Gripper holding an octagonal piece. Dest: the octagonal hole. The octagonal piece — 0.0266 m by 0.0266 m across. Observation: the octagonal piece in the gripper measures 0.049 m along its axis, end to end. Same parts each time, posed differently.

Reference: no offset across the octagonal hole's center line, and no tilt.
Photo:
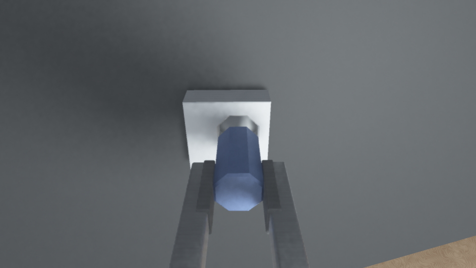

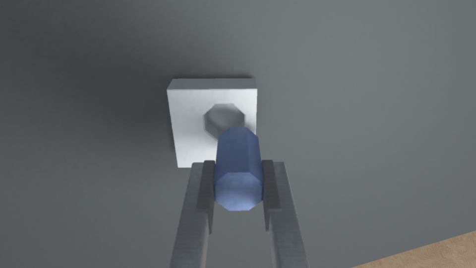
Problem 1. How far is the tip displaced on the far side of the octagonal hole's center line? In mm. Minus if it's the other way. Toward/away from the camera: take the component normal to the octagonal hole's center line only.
+9
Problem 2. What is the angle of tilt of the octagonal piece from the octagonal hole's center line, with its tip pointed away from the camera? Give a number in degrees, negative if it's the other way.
0.0
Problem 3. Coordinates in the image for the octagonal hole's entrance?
(224, 123)
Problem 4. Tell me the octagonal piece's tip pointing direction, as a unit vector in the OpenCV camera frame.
[0.00, -0.51, 0.86]
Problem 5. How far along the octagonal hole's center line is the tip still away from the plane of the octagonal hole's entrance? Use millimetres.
11 mm

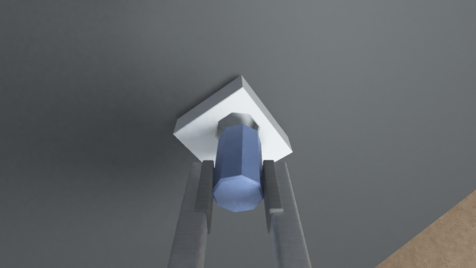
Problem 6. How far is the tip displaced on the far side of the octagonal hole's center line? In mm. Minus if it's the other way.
+2
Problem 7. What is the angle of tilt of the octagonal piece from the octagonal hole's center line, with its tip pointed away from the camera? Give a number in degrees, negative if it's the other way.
-2.1
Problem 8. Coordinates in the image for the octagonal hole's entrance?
(237, 131)
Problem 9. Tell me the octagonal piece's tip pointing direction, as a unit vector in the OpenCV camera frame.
[0.03, -0.58, 0.81]
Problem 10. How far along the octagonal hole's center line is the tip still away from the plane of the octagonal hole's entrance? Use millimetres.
7 mm

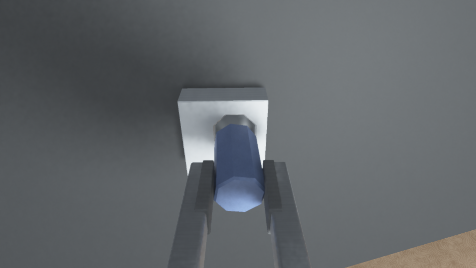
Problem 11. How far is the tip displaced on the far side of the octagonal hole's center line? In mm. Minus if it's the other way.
0
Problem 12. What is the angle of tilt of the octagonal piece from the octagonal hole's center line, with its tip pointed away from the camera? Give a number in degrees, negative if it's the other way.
-3.5
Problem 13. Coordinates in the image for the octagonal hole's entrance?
(235, 133)
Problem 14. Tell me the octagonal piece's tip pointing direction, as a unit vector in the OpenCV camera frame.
[-0.06, -0.59, 0.80]
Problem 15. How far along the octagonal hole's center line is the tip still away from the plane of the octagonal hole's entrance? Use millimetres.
8 mm

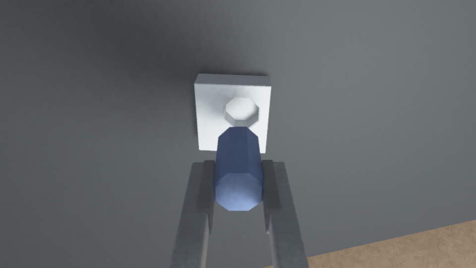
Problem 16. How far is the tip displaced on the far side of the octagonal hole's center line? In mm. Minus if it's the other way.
-2
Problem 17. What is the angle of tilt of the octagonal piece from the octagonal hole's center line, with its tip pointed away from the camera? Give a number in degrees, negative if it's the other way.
+2.1
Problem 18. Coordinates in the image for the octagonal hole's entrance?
(241, 114)
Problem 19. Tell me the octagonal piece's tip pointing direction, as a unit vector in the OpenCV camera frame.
[0.00, -0.52, 0.85]
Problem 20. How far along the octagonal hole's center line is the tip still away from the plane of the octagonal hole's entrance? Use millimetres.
43 mm

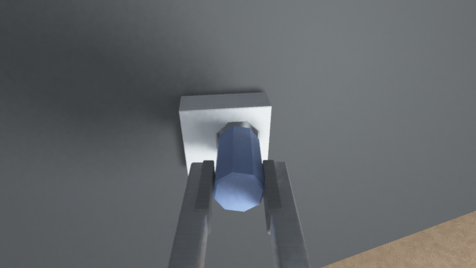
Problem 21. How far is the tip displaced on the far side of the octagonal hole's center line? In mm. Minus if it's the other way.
0
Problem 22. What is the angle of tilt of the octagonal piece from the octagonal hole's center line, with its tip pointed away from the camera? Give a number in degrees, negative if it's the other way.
+3.7
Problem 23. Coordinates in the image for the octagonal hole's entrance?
(237, 139)
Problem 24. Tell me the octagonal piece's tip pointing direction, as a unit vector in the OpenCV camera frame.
[0.00, -0.52, 0.85]
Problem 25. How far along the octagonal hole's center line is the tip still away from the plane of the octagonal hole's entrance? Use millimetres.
3 mm

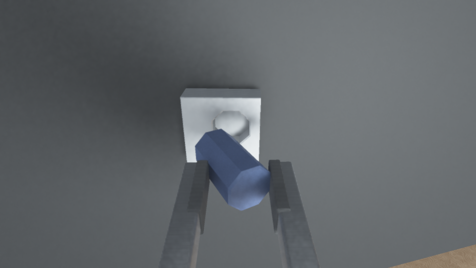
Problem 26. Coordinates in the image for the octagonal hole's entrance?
(231, 128)
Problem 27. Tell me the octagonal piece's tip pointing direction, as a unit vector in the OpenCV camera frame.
[-0.47, -0.42, 0.77]
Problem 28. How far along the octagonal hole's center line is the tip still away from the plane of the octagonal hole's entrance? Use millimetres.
31 mm

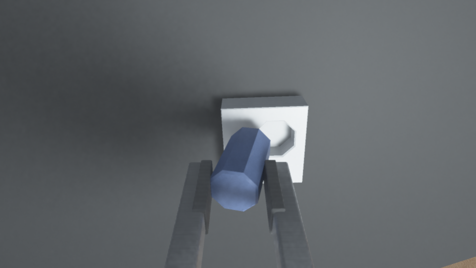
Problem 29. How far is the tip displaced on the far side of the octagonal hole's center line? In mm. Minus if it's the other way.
-6
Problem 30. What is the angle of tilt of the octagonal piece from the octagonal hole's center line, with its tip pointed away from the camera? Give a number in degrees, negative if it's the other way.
-0.2
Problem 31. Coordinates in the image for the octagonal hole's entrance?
(274, 139)
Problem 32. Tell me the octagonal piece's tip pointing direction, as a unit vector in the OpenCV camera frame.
[0.23, -0.49, 0.84]
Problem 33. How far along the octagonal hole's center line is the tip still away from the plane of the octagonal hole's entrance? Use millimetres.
11 mm
